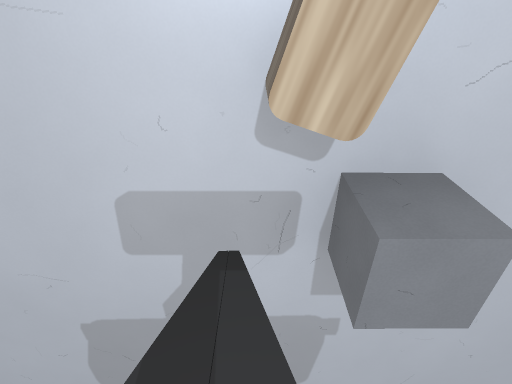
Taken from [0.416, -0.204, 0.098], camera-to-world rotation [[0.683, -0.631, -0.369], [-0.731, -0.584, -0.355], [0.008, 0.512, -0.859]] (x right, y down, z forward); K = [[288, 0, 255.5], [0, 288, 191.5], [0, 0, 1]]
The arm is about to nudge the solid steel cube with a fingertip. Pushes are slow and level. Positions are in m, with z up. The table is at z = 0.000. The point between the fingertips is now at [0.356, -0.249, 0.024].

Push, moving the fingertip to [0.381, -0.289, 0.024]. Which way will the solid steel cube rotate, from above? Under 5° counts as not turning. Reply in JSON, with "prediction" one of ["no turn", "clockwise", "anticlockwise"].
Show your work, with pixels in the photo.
The push goes from [230, 265] to [357, 282].
In the photo, it goes mostly right.
The center of mass is at [400, 245]. Projected to the push's height, it's at [406, 254].
The push's line passes below the center of mass.
Pushing right, below the center of mass, turns it counterclockwise.
Answer: {"prediction": "anticlockwise"}

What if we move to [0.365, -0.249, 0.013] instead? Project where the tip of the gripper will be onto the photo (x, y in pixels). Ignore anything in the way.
[249, 232]

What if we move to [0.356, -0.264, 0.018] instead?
[261, 274]

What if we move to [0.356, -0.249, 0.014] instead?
[232, 246]

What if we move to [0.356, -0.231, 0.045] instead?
[175, 291]
